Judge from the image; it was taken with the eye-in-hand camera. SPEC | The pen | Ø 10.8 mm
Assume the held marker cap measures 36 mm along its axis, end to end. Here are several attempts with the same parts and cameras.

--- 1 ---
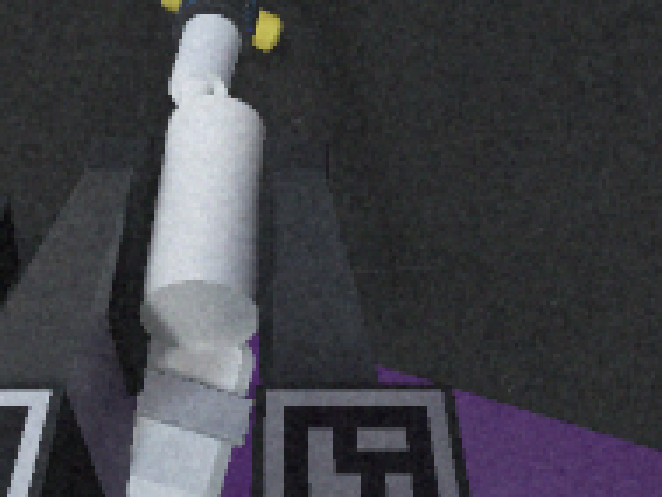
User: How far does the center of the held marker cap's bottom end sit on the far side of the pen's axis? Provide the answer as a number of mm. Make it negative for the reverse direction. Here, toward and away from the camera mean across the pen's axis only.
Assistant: -2
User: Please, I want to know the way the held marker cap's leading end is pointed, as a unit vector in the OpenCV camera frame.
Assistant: [0.00, -0.72, 0.70]

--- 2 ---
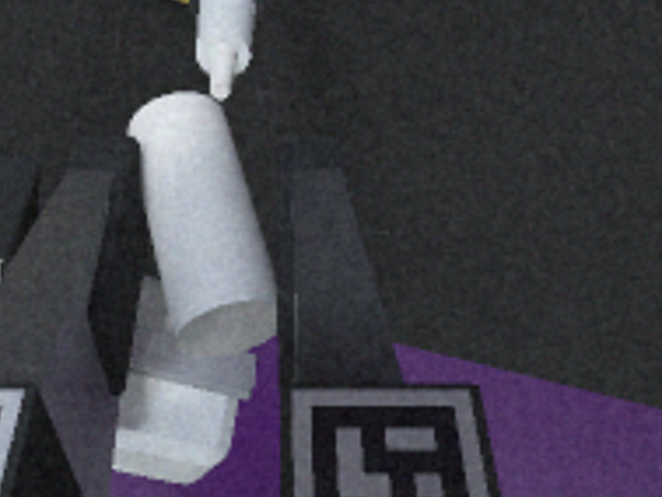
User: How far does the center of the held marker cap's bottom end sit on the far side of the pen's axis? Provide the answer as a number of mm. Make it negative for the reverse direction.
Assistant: -2
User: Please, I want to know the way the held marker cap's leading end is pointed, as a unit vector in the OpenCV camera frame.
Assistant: [-0.27, -0.80, 0.54]

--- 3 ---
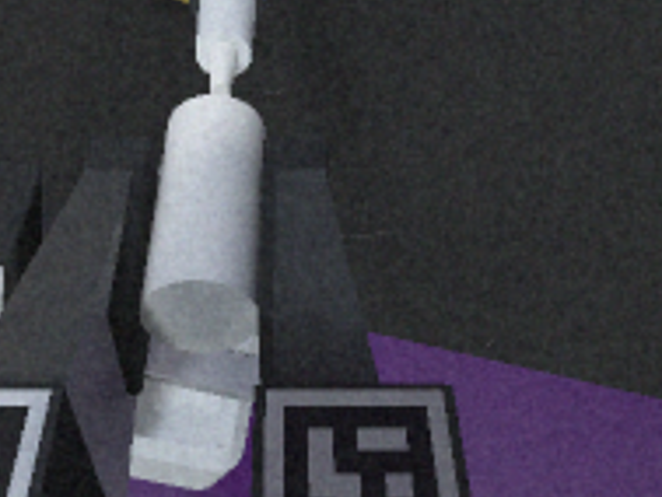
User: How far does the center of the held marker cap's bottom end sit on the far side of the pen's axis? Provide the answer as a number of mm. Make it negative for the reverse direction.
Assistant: 0
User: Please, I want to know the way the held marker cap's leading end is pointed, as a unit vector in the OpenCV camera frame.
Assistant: [0.00, -0.72, 0.70]

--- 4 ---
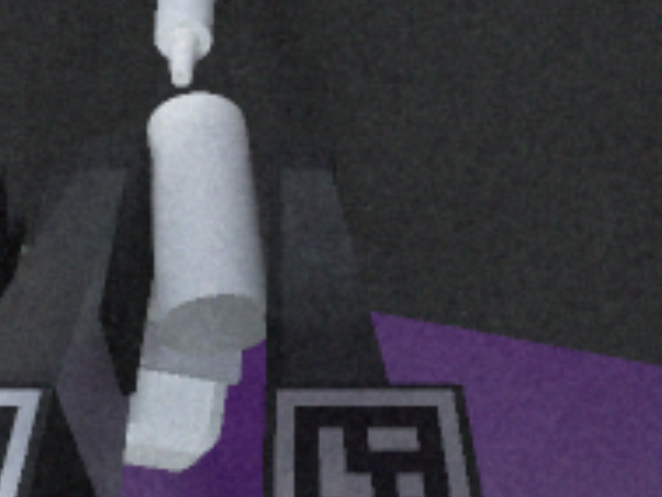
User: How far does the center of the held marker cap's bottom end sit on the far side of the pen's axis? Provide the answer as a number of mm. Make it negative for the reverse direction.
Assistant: 0
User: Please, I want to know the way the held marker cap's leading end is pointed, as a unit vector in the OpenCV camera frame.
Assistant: [-0.14, -0.77, 0.62]

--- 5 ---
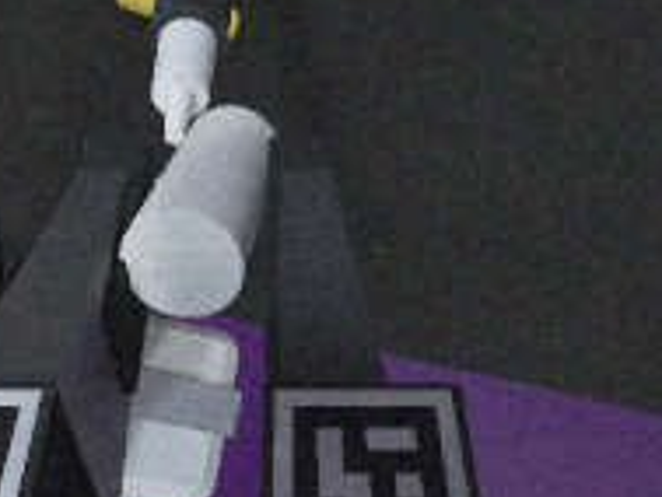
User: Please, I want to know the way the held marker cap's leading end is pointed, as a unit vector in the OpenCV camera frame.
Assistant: [0.12, -0.45, 0.89]

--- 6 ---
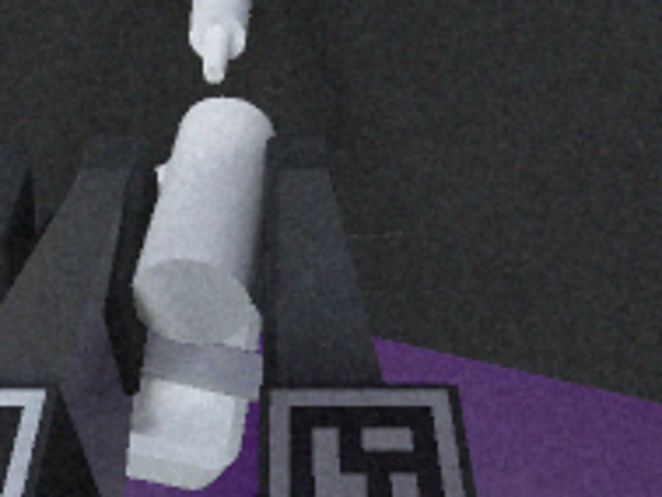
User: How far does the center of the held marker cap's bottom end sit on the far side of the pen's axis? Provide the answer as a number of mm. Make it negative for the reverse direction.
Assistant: 4
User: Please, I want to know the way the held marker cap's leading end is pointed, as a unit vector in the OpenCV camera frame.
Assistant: [0.07, -0.64, 0.76]

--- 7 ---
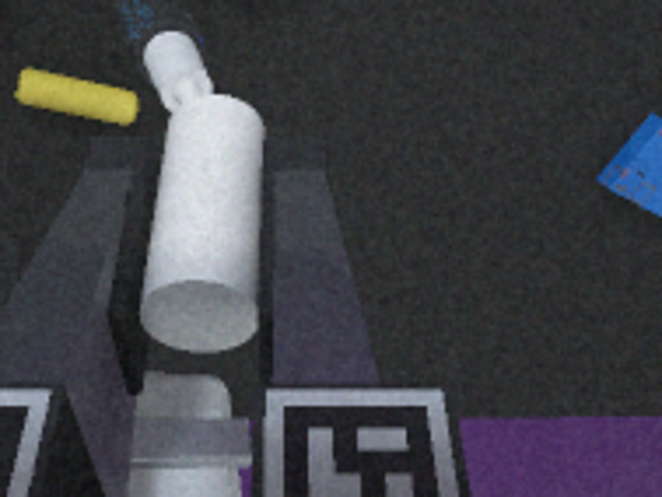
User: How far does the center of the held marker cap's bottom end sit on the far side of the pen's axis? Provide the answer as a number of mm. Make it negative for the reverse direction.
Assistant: -5
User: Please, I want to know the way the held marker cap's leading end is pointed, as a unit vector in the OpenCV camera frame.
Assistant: [0.00, -0.72, 0.70]

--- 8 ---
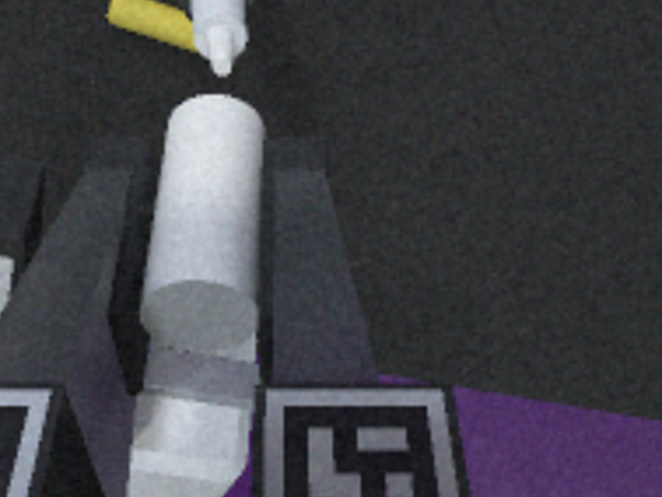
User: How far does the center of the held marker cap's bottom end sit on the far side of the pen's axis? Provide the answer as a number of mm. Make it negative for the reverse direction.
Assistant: 1
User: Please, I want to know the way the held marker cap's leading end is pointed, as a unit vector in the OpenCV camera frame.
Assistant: [0.00, -0.72, 0.70]
